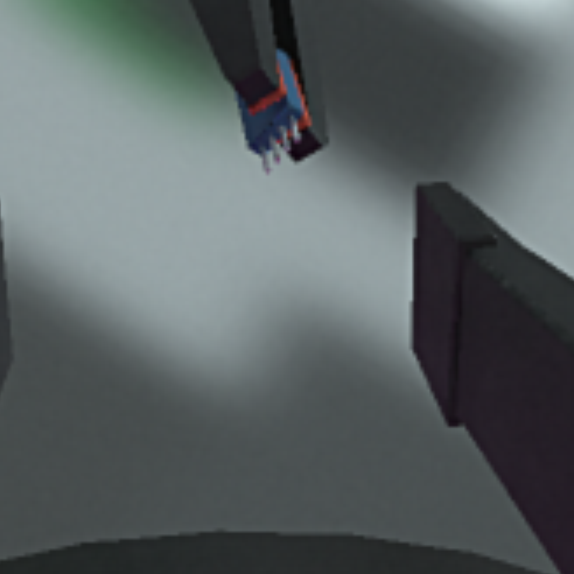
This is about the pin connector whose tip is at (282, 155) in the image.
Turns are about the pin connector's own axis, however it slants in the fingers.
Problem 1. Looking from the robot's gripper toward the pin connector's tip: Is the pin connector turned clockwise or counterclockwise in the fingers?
Clockwise
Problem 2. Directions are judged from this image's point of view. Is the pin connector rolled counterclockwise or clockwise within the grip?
Counterclockwise
